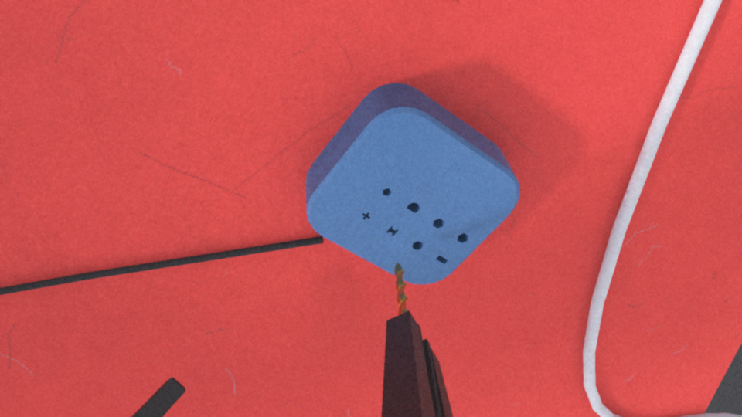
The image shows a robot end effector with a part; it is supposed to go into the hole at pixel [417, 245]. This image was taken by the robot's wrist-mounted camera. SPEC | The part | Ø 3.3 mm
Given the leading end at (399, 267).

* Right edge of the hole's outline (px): (422, 244)
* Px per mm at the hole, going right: 3.0
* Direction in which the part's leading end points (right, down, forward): [-0.01, -0.38, 0.92]
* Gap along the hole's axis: 10.7 mm
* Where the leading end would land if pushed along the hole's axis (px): (394, 247)
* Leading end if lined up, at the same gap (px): (423, 265)
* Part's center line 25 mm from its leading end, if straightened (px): (410, 322)

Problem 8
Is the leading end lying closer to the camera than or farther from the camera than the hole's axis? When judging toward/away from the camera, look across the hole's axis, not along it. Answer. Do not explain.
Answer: Closer

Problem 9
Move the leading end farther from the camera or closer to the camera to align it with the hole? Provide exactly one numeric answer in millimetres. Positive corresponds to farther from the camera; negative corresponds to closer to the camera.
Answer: +1.7

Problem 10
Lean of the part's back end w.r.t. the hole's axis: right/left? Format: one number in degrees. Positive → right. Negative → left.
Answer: -2

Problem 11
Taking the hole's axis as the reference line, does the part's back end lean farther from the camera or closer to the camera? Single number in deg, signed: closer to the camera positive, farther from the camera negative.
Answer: +12
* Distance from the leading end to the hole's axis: 7.6 mm
